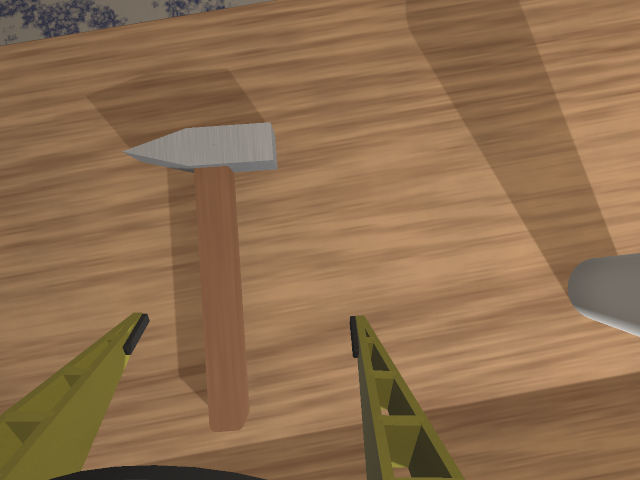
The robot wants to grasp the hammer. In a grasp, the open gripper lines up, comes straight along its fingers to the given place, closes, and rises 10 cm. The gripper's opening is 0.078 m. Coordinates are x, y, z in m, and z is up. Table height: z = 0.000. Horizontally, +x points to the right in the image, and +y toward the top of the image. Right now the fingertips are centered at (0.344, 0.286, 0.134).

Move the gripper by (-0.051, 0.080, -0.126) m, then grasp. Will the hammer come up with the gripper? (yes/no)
yes

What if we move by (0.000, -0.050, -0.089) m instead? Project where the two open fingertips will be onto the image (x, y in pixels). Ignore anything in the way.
(214, 370) and (337, 371)

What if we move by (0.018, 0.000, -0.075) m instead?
(238, 294) and (367, 296)

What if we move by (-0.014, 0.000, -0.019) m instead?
(138, 309) and (314, 311)

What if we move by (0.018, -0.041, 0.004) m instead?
(189, 429) and (398, 431)
